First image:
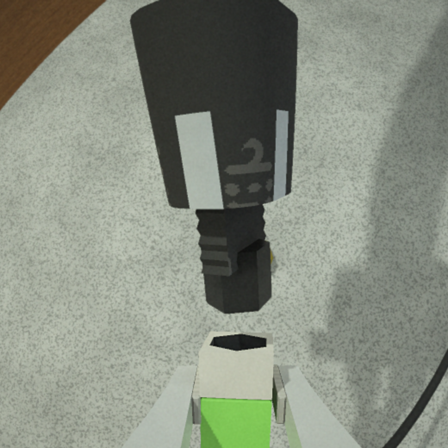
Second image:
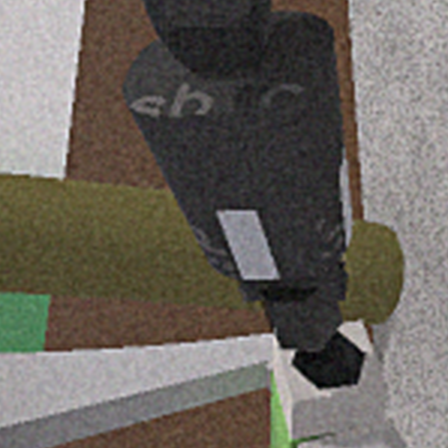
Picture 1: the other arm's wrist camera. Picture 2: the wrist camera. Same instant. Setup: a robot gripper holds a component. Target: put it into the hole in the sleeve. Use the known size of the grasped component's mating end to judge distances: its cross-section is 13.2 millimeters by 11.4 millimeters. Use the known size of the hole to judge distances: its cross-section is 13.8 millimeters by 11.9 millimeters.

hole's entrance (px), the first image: (238, 341)
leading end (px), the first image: (239, 301)
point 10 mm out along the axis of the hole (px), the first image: (239, 296)
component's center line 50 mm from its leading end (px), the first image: (219, 40)
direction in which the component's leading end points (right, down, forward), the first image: [0.08, 0.91, 0.42]
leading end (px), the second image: (305, 324)
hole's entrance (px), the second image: (328, 359)
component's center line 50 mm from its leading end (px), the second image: (234, 85)
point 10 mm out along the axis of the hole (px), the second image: (331, 318)
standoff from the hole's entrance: 10 mm
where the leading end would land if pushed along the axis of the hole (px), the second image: (303, 364)
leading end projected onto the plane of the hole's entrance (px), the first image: (238, 347)
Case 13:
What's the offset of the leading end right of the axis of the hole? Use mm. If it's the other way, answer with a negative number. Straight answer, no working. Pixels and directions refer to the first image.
0
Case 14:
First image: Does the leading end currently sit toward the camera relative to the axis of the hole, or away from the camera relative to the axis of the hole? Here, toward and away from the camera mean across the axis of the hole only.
toward
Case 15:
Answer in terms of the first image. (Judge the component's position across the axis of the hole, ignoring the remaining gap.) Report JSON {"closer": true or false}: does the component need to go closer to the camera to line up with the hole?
{"closer": false}
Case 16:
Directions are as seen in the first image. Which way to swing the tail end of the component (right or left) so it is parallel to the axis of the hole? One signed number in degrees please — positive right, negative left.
4
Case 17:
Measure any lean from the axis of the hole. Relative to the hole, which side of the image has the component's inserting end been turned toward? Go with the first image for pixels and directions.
Right
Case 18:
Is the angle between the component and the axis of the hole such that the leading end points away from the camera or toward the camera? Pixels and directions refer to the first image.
away
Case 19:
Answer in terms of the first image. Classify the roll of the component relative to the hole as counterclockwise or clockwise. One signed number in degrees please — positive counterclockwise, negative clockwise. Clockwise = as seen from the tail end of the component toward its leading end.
-22
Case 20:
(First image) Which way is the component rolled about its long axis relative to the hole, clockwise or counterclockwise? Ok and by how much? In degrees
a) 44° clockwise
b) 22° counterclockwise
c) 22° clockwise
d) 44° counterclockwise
c
